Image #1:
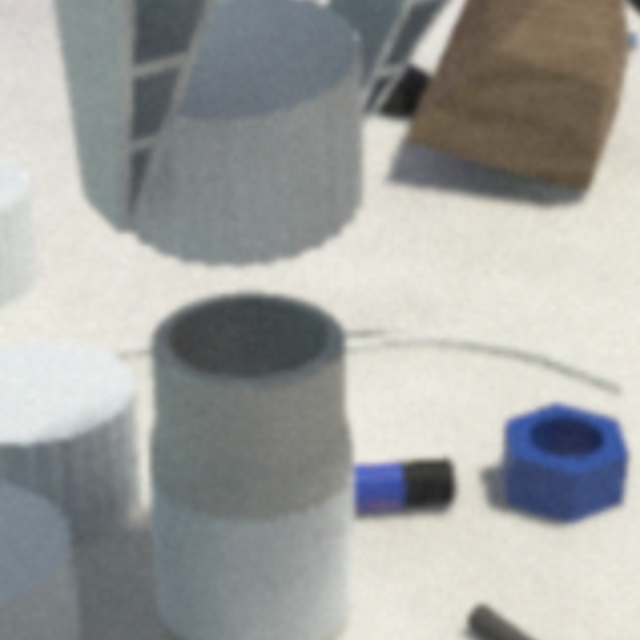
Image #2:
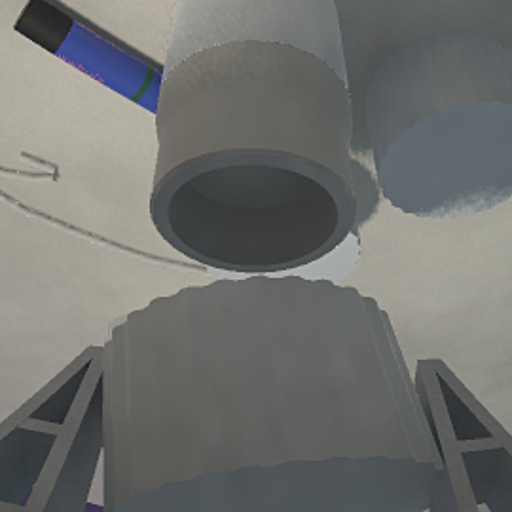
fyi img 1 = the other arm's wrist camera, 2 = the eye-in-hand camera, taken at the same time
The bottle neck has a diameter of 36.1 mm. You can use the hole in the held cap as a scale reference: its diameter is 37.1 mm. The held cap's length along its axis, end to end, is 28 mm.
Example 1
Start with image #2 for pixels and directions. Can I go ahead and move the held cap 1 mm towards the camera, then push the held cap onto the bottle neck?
Not yet. Tilt the held cap's back end 7.6 deg left and 5.1 deg away from the camera, pivoting on its leading end. Then make that move, and push it straight on.
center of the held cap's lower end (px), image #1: [240, 195]
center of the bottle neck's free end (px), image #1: [248, 336]
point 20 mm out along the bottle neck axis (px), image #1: [245, 237]
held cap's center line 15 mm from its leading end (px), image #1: [234, 119]
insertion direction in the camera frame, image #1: [0.00, 0.83, 0.55]
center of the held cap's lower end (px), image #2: [250, 359]
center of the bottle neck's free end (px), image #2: [252, 219]
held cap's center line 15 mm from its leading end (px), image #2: [265, 442]
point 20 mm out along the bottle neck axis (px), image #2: [252, 315]
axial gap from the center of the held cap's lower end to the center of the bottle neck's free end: 28 mm
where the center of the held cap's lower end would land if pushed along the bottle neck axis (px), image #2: [251, 224]
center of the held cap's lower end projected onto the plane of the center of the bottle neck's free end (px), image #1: [244, 333]
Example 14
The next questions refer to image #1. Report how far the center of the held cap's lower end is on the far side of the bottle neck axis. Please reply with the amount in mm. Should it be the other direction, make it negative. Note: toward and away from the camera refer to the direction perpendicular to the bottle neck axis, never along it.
1
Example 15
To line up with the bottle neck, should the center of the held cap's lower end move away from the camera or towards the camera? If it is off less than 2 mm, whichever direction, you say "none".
none
